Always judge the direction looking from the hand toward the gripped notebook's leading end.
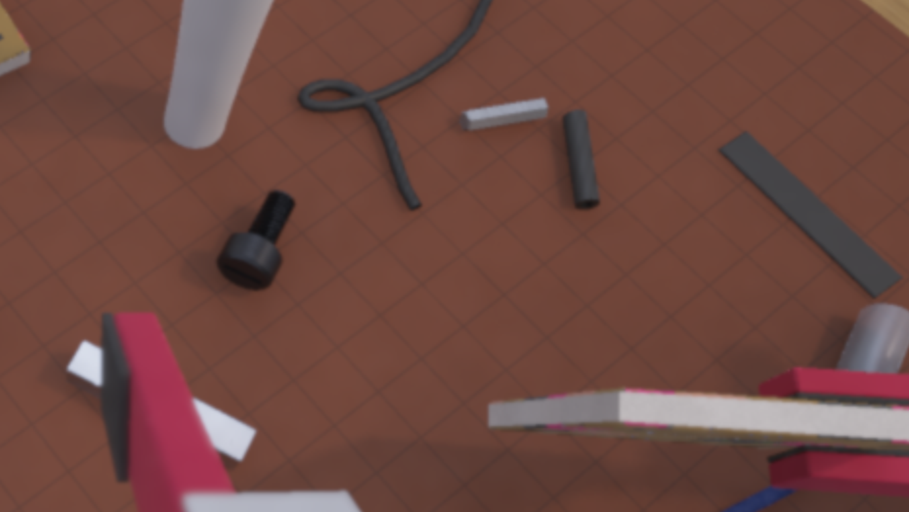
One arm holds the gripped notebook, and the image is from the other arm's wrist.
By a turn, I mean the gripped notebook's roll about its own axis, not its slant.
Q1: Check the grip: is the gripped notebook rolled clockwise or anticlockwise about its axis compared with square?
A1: Anticlockwise

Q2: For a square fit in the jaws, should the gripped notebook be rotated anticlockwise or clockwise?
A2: Clockwise
